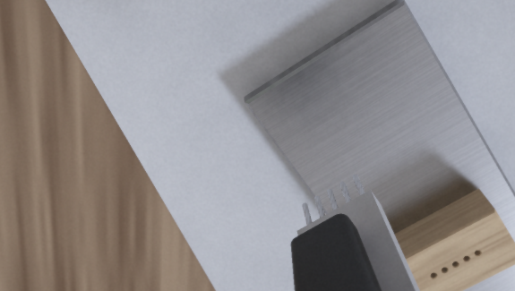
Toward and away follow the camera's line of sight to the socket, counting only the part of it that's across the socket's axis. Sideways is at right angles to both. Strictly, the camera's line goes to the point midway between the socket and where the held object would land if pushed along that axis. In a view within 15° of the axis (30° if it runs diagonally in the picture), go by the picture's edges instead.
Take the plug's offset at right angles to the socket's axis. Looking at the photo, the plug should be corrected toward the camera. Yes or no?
No
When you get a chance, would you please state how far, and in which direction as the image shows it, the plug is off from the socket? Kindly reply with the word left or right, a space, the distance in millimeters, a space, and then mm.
left 16 mm
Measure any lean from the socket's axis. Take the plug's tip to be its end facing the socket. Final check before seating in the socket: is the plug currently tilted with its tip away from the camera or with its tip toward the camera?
It is tilted with its tip 3.3° toward the camera.
